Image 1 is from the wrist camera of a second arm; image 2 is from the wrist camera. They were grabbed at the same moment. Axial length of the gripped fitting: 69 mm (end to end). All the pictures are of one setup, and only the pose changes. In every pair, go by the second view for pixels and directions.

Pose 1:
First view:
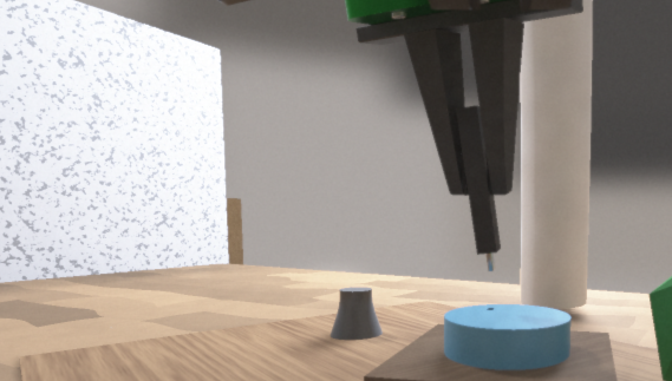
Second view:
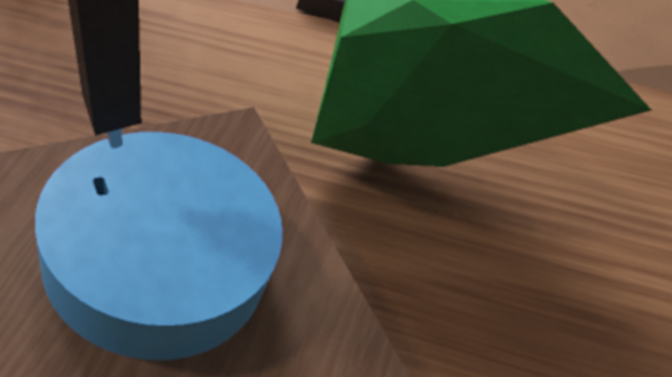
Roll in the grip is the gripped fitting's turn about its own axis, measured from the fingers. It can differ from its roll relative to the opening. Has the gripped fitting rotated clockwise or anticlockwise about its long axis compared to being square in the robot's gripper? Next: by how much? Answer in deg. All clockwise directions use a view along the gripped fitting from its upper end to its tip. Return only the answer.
Anticlockwise, 14.1°

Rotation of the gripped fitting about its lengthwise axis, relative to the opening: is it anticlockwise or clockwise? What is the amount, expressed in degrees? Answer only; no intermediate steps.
Clockwise, 0.6°

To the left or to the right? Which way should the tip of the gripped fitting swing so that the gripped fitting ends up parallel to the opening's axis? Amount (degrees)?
Left, 4.8°
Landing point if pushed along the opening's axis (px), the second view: (111, 200)

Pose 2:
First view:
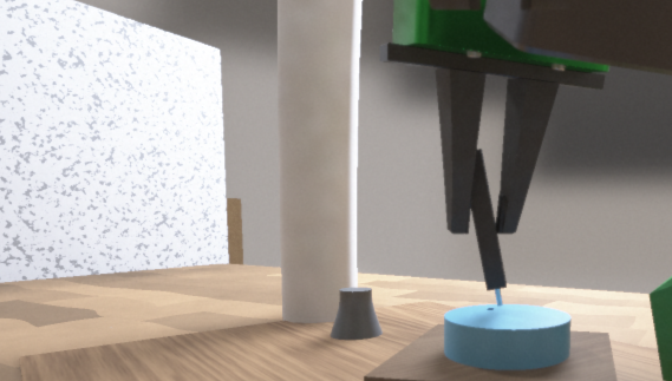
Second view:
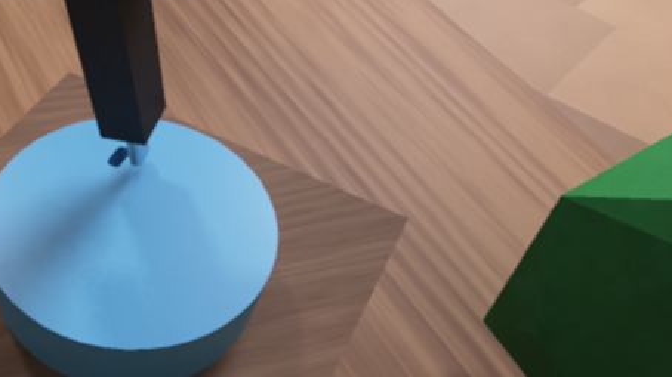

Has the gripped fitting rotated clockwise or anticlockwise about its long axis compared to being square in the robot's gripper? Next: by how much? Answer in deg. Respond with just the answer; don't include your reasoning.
Clockwise, 25.1°

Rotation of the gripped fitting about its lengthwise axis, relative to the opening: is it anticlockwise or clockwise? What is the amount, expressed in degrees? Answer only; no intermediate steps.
Anticlockwise, 8.2°

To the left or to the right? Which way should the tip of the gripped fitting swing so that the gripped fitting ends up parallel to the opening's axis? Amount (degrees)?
Left, 11.9°
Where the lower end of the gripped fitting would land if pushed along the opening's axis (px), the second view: (139, 164)

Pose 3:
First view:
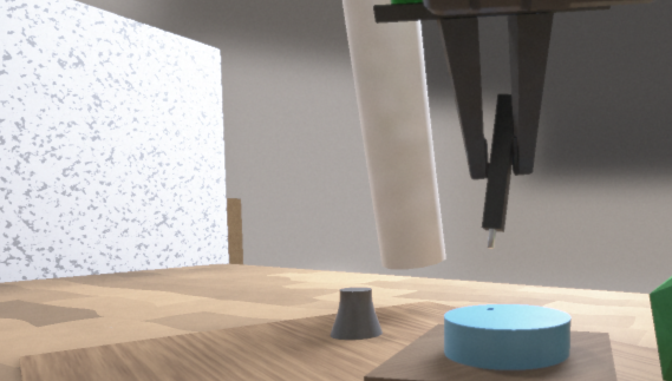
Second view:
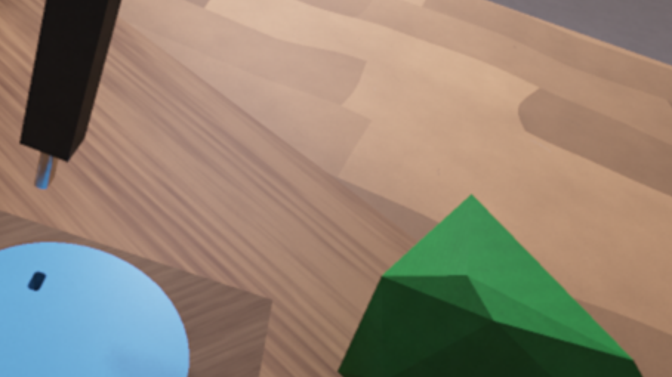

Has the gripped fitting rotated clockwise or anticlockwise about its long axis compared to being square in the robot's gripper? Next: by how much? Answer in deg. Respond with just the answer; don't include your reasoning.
Clockwise, 16.5°

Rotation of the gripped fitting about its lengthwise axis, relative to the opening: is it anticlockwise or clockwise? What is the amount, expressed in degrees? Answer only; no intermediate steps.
Anticlockwise, 0.4°

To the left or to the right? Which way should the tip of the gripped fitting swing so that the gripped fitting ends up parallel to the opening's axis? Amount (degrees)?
Right, 7.3°
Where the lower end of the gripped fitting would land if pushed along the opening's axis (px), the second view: (36, 280)

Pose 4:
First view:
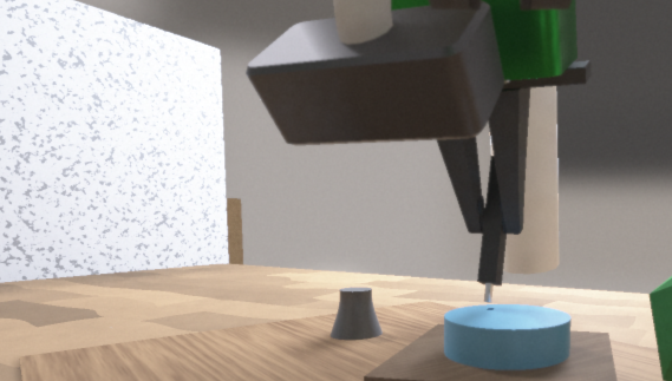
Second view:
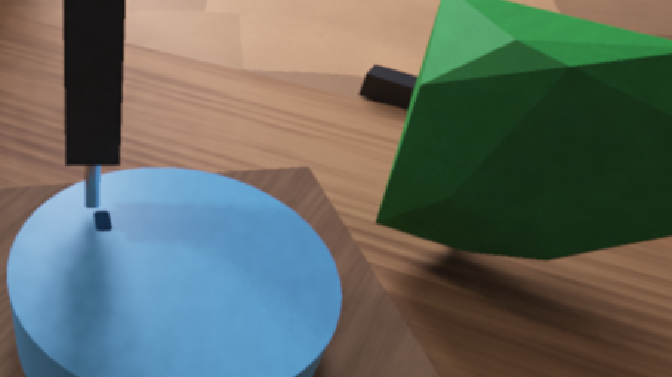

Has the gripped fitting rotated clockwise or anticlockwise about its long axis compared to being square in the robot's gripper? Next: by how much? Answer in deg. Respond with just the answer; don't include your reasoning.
Anticlockwise, 0.1°

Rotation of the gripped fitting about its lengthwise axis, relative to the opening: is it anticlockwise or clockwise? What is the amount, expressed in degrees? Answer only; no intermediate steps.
Clockwise, 7.1°

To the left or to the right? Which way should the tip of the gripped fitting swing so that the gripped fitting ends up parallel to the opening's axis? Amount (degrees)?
Right, 0.2°
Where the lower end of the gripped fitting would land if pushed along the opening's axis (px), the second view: (92, 215)

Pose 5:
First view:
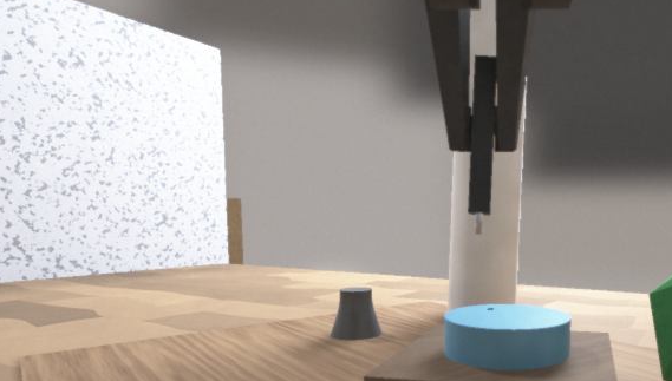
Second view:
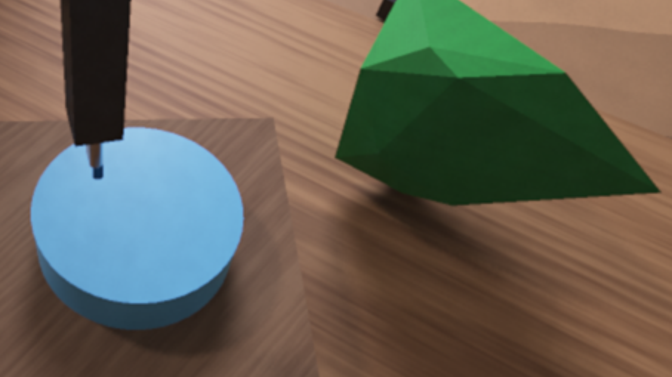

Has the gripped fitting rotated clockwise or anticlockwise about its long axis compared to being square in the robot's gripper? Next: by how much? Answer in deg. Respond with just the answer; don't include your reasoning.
Anticlockwise, 11.0°

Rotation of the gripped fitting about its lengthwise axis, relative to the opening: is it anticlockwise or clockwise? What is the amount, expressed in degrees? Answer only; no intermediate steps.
Anticlockwise, 11.0°

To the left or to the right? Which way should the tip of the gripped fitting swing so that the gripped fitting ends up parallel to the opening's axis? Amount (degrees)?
Right, 1.1°
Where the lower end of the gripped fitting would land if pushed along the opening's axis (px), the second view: (96, 251)

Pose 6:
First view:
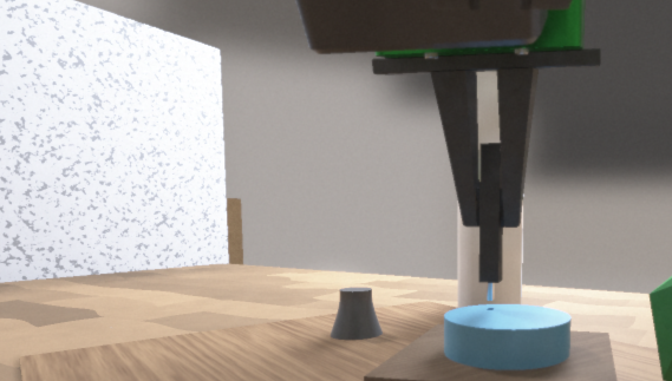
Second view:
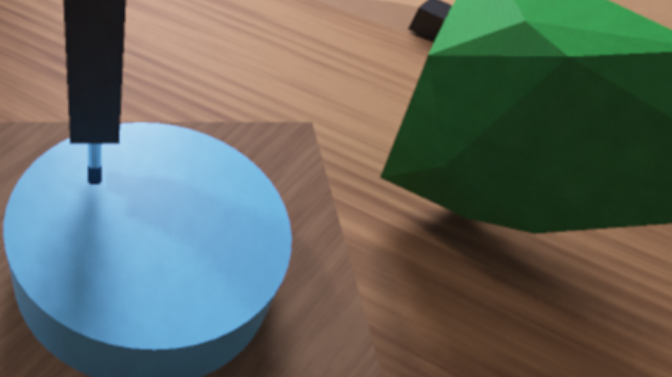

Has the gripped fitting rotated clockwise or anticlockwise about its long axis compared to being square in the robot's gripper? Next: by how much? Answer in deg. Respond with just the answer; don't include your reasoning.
0.0°

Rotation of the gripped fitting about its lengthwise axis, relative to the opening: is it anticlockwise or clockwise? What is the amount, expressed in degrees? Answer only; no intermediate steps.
0.0°

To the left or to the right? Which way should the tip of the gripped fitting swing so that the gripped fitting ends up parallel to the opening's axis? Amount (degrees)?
0.0°
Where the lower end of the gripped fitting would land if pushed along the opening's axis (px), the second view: (94, 174)
